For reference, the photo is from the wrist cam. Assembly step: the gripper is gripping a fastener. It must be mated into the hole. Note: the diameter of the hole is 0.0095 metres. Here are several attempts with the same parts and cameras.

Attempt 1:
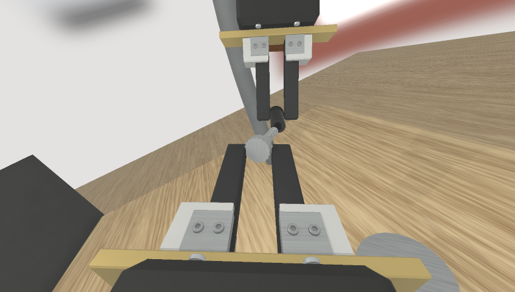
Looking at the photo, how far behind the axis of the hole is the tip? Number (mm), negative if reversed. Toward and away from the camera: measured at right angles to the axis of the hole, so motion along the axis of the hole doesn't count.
-3.0
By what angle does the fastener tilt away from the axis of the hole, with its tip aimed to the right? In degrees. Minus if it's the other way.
17
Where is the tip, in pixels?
(274, 130)
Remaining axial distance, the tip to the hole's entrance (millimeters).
13.5 mm

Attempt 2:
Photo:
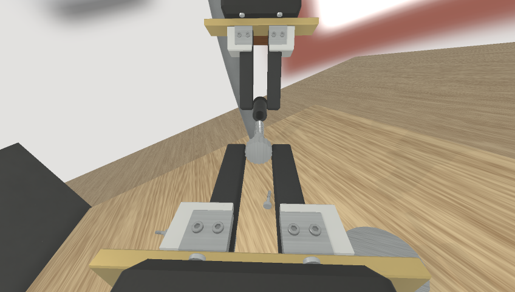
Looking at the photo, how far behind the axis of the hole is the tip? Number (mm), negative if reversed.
0.0
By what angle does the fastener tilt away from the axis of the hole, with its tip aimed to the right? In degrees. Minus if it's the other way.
0
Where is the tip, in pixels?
(259, 124)
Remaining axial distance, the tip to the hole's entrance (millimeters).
Unclear at this size: roughly 6 to 25 mm. A closer look would settle it.

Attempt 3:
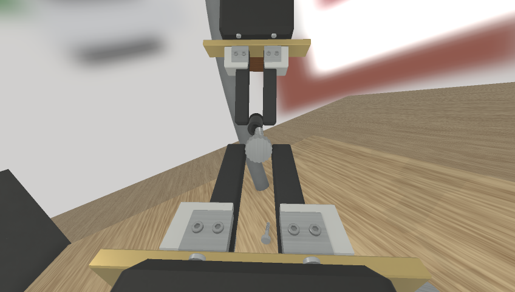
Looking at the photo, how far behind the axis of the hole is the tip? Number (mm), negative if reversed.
-0.5
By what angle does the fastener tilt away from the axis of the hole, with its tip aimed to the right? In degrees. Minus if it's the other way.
-1
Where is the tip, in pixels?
(259, 130)
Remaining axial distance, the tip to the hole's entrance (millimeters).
Unclear at this size: roughly 0 to 11 mm. A closer look would settle it.

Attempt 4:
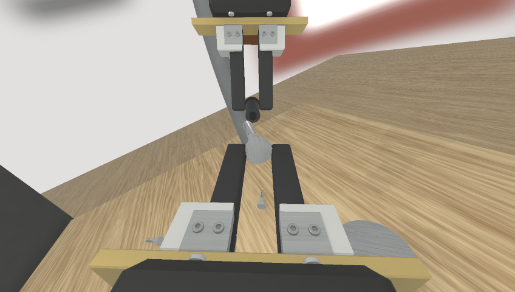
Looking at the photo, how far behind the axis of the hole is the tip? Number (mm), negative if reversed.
-0.2
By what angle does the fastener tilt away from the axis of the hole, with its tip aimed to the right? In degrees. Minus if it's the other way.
-11
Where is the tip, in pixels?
(247, 124)
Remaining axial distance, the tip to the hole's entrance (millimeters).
18.5 mm

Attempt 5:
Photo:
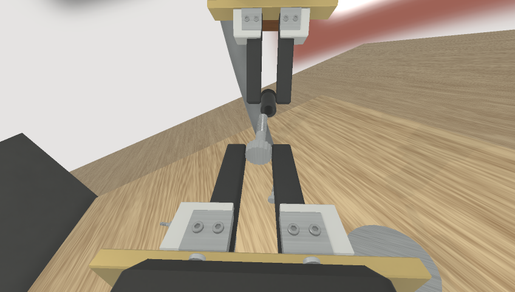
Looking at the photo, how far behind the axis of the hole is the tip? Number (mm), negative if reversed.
1.3
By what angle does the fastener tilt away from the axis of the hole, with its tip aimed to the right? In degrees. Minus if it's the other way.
3
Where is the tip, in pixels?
(263, 117)
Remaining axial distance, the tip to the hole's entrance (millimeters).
11.3 mm

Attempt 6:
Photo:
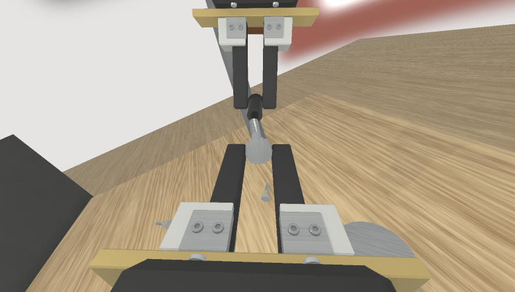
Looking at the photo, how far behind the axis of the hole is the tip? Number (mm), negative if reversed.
0.1
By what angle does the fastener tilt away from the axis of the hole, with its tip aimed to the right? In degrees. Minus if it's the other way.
-7
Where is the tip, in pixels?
(253, 122)
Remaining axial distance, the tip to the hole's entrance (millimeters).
12.3 mm
